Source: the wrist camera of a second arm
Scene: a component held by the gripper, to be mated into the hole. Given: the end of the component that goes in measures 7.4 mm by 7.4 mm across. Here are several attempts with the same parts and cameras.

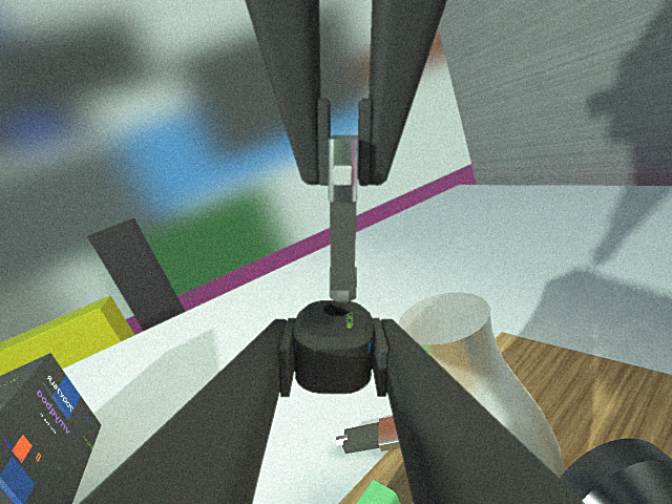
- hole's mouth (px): (336, 309)

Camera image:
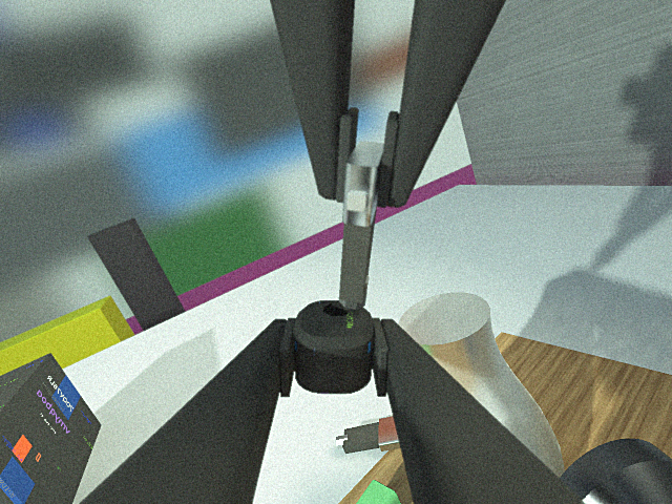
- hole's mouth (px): (336, 309)

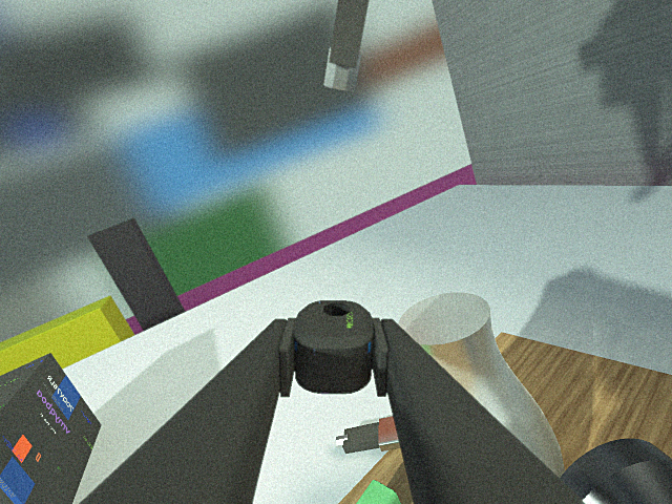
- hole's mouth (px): (336, 309)

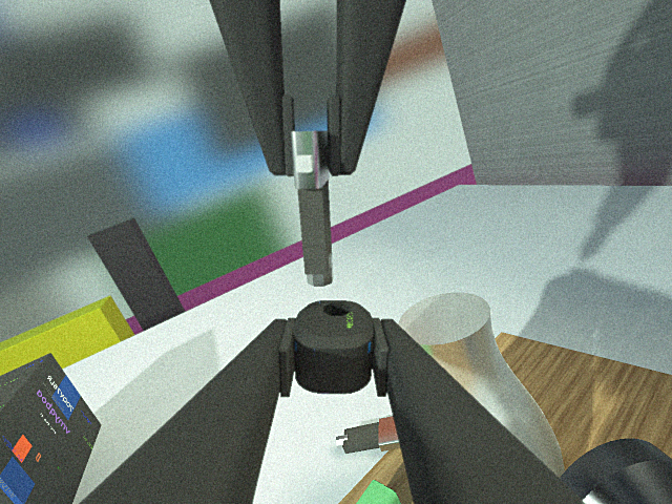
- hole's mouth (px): (336, 309)

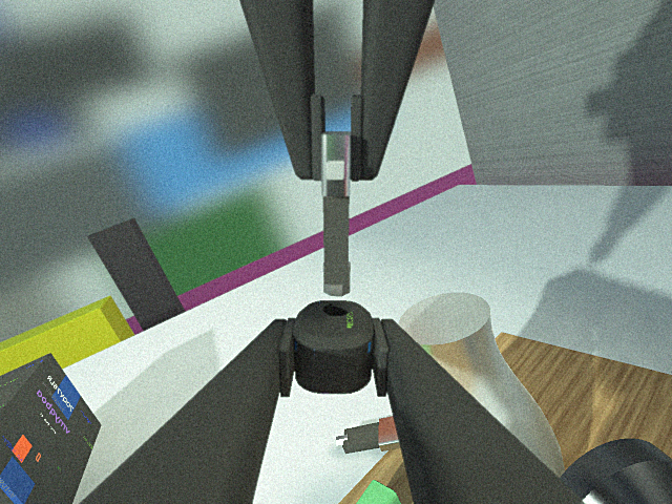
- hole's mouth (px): (336, 309)

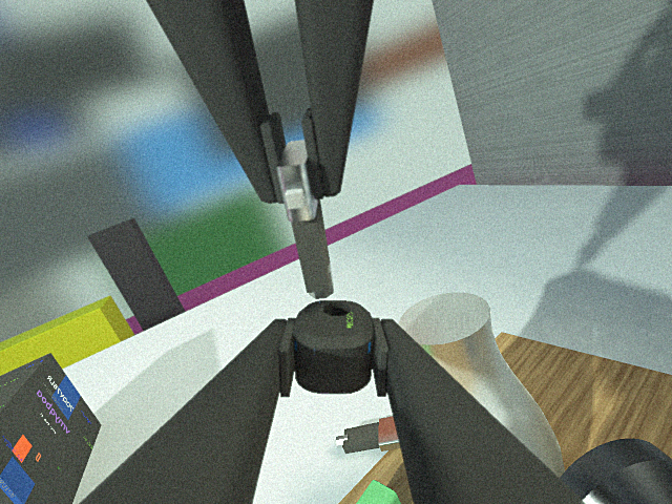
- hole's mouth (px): (336, 309)

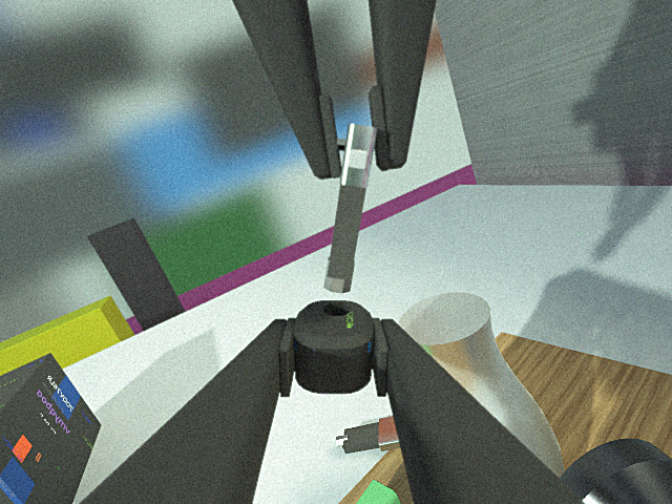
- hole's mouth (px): (336, 309)
